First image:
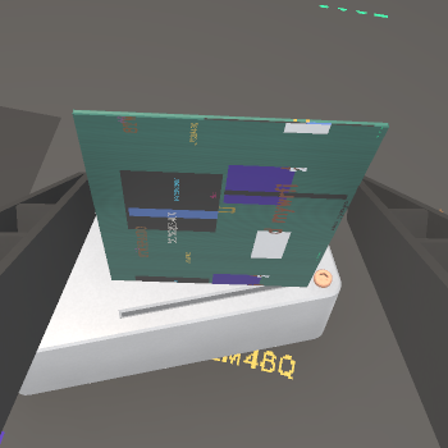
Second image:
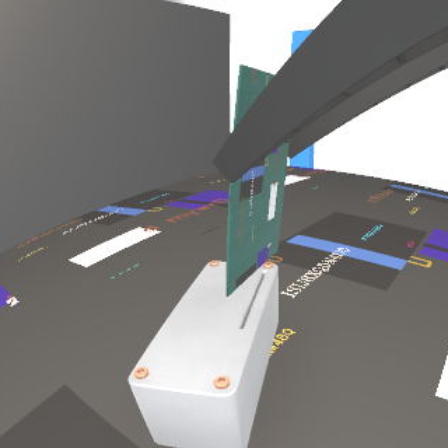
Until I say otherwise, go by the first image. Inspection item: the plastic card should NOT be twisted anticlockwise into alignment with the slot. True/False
False

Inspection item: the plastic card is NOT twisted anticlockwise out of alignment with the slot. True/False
True

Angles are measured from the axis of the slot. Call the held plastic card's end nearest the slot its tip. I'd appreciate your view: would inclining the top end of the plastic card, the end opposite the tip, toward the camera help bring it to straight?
No

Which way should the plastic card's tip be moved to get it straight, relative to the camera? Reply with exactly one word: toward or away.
toward

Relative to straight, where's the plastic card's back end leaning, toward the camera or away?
It's leaning toward the camera.

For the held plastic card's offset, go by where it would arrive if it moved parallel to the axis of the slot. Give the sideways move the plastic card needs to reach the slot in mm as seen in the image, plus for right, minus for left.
+1 mm

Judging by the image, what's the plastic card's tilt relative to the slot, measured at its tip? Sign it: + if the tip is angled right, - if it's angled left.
-2°

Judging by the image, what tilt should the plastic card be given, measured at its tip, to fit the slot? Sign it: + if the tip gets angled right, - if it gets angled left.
2°

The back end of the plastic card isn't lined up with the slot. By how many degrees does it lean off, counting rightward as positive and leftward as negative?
+2°

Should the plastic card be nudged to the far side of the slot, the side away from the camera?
Yes
